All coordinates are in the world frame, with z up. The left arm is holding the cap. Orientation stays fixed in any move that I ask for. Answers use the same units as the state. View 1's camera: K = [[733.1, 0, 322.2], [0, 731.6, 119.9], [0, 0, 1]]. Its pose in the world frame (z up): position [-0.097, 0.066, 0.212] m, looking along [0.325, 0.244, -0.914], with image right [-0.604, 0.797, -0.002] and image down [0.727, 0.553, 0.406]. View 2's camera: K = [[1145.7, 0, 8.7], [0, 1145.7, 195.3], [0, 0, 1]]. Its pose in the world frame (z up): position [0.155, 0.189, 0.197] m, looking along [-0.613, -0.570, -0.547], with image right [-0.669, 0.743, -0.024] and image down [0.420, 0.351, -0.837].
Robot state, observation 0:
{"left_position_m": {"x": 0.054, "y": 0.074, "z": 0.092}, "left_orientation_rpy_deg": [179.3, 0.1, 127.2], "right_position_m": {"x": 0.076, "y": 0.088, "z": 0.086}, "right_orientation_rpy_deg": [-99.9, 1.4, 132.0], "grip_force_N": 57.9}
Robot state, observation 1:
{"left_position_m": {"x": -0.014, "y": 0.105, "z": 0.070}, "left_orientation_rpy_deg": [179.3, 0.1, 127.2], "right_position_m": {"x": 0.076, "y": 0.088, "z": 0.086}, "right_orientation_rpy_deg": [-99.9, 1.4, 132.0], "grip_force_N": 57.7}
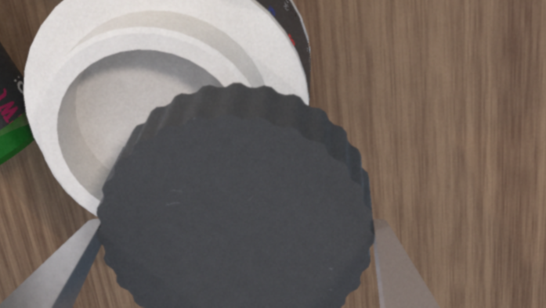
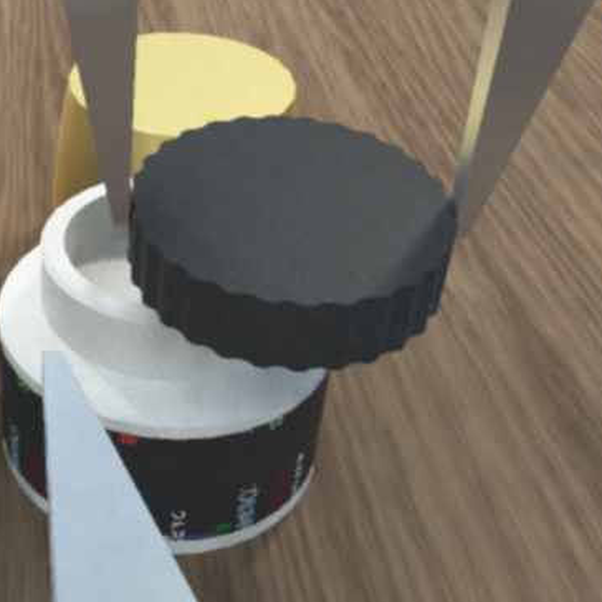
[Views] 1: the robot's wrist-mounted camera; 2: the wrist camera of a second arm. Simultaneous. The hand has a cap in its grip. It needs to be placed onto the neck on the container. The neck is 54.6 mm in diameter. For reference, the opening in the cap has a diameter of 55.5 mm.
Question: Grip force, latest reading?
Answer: 57.7 N
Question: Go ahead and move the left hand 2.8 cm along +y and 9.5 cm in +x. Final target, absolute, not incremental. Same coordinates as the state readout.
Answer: {"x": 0.081, "y": 0.133, "z": 0.070}
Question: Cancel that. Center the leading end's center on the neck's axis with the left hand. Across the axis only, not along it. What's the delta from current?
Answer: {"x": 0.002, "y": -0.025, "z": 0.000}
